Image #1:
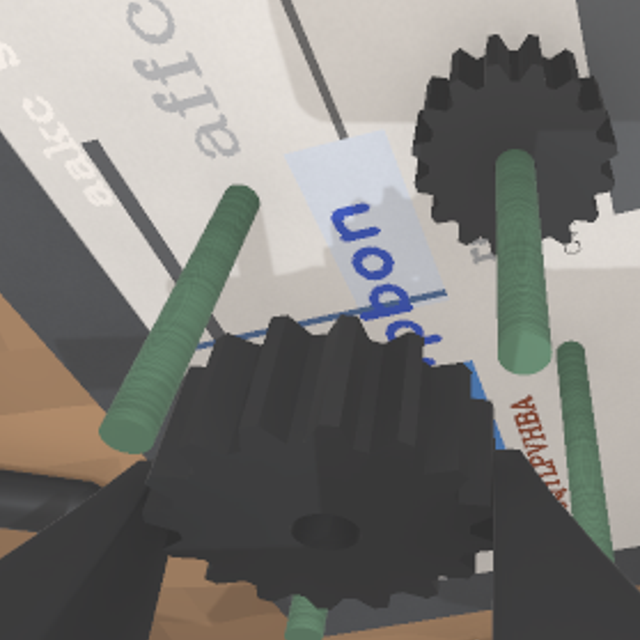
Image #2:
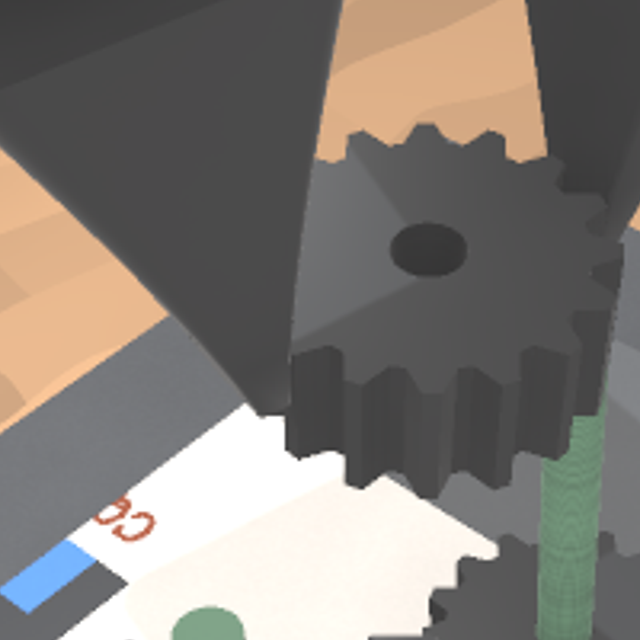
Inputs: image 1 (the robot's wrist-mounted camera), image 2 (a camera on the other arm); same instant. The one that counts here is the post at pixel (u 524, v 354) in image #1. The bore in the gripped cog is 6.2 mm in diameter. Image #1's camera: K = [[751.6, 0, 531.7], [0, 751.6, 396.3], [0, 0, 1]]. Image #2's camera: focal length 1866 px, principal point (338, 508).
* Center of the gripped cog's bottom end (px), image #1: (344, 427)
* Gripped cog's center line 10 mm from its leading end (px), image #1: (329, 511)
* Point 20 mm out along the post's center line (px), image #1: (532, 500)
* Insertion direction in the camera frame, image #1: [-0.04, -0.68, 0.73]
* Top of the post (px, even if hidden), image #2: (578, 328)
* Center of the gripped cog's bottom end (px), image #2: (424, 357)
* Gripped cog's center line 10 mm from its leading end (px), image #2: (427, 270)
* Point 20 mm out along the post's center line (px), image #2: (587, 147)
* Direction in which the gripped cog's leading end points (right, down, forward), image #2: [0.01, 0.63, 0.78]
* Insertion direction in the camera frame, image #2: [0.06, 0.69, 0.73]
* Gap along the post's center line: 8.1 mm
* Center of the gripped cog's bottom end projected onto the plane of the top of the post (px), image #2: (426, 426)
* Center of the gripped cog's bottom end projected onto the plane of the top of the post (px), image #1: (354, 373)
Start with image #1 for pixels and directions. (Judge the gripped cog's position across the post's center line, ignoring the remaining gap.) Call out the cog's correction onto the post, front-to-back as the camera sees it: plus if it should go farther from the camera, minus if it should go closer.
-4.7 mm
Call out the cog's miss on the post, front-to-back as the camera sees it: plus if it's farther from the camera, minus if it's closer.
+4.7 mm
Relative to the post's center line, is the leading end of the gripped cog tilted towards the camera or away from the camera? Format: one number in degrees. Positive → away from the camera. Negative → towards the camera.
-5
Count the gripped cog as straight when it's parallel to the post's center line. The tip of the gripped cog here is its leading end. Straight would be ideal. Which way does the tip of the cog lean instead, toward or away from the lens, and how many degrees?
Toward the lens, 5°
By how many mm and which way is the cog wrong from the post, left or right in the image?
18.1 mm left
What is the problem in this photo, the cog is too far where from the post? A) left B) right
A
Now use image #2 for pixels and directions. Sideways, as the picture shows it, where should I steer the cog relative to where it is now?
Further right
